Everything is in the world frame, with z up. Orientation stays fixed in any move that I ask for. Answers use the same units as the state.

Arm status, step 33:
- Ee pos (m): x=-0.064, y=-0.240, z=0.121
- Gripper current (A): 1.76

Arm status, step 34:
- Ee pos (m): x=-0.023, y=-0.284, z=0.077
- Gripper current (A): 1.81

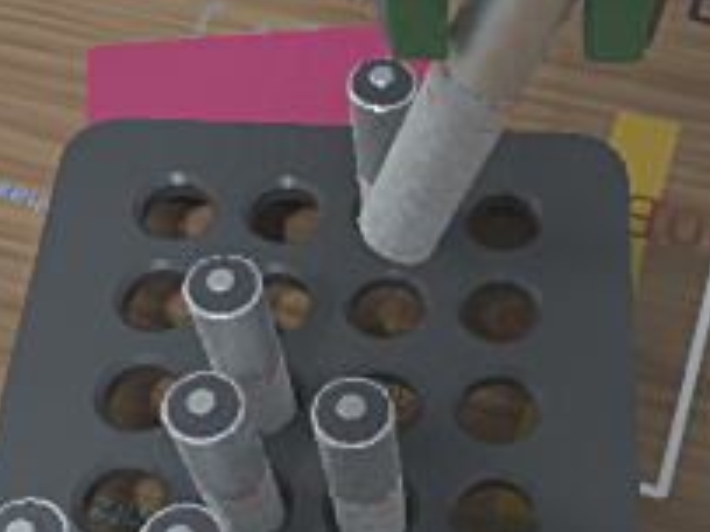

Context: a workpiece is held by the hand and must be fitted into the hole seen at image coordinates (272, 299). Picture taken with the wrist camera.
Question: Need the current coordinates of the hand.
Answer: x=-0.023, y=-0.284, z=0.077

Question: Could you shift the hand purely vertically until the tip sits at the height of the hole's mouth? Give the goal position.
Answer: x=-0.023, y=-0.284, z=0.045

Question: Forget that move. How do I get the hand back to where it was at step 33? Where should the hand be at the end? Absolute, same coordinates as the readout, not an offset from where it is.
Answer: x=-0.064, y=-0.240, z=0.121

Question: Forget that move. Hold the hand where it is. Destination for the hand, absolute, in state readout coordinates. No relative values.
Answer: x=-0.023, y=-0.284, z=0.077
